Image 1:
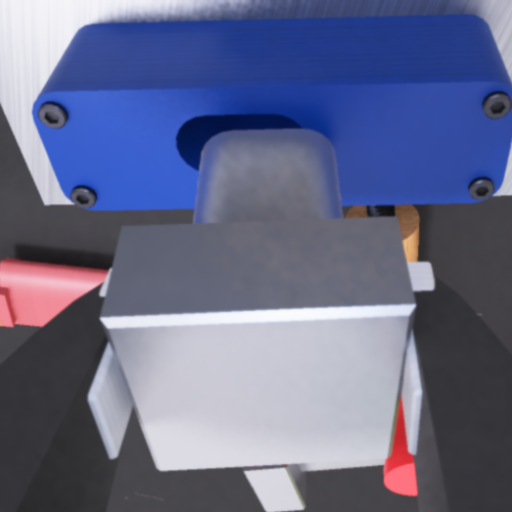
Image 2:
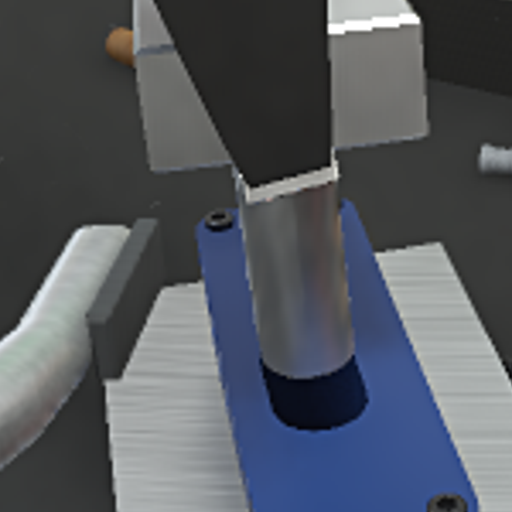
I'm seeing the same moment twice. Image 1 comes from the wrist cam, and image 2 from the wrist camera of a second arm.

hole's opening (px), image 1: (242, 145)
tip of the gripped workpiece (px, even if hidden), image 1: (268, 156)
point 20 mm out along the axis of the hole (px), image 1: (234, 199)
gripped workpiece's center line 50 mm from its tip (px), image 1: (268, 323)
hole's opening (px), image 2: (312, 376)
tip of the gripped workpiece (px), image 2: (303, 335)
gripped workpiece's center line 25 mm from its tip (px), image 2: (288, 215)
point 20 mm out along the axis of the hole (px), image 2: (300, 285)
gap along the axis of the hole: 4.6 mm
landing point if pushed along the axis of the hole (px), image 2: (306, 355)
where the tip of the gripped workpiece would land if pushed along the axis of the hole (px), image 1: (270, 145)
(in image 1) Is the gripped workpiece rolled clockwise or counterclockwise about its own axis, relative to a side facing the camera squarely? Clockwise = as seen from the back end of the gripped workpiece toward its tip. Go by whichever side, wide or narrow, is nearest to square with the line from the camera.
counterclockwise
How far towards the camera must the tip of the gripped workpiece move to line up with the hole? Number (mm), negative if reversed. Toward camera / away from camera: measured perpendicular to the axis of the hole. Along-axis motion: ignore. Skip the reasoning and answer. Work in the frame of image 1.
-1.3
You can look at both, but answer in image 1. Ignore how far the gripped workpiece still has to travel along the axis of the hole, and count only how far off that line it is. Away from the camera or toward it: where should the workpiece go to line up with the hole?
Away from it
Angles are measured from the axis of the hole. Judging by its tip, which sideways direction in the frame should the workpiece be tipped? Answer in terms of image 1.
Right
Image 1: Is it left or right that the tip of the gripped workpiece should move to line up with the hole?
left
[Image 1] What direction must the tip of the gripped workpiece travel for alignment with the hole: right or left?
left
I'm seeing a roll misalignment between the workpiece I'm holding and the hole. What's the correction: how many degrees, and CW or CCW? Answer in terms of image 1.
2° CCW
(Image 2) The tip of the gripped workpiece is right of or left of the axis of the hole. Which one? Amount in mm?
left, 0.6 mm
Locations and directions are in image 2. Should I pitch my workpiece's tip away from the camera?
Yes.
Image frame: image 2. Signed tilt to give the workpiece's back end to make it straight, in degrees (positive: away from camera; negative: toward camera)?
-3°
